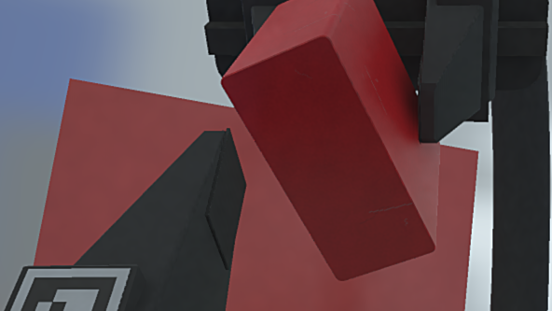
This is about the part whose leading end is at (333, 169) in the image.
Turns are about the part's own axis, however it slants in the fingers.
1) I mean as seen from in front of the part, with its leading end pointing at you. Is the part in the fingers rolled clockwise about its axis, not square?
No
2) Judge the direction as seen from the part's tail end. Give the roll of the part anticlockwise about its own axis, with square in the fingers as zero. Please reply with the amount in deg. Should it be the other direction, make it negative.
-23
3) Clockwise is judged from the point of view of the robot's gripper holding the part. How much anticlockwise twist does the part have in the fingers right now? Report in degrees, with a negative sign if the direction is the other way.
-23
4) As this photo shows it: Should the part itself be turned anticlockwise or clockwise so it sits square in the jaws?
Clockwise
